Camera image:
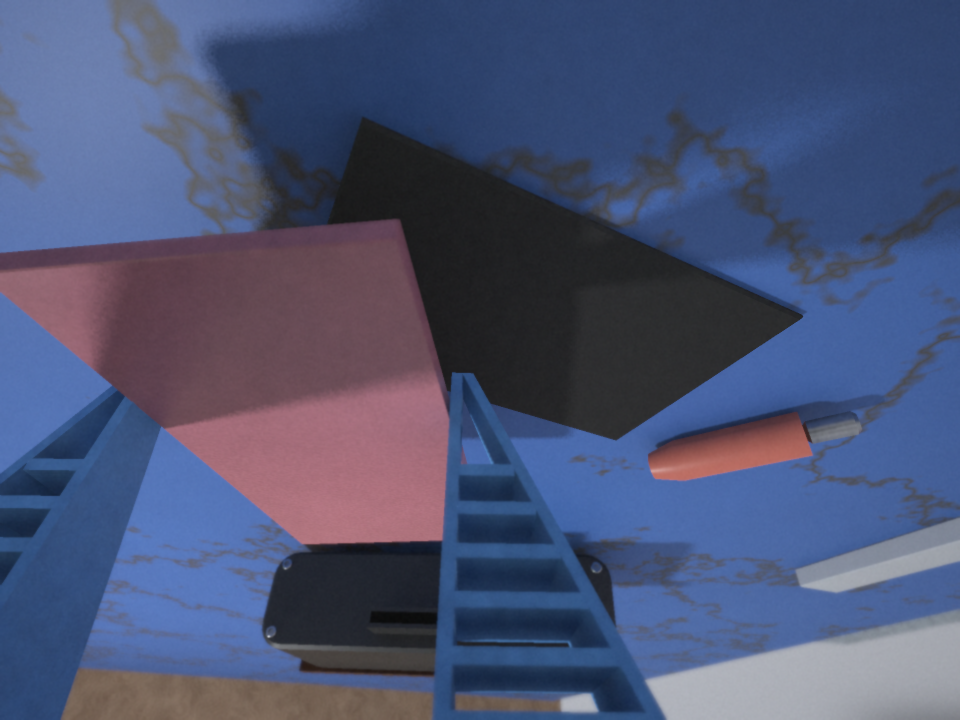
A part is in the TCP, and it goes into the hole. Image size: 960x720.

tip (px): (392, 535)
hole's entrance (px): (435, 618)
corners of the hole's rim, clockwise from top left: (371, 610), (503, 613), (503, 626), (369, 622)
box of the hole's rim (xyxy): [369, 610, 503, 626]
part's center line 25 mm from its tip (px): (366, 498)
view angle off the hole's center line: 14.9°
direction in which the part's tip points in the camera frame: [0.11, 0.57, 0.81]
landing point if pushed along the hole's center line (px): (437, 601)
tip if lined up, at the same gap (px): (389, 557)
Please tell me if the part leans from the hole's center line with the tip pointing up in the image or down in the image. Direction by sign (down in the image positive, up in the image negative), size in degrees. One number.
-1.0
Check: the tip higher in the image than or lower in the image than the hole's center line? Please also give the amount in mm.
higher, 6 mm
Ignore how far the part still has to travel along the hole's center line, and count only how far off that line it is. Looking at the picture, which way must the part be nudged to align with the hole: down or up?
Down
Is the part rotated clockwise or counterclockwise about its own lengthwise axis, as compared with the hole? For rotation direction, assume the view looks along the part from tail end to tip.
counterclockwise
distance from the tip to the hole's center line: 6 mm
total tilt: 1.0°
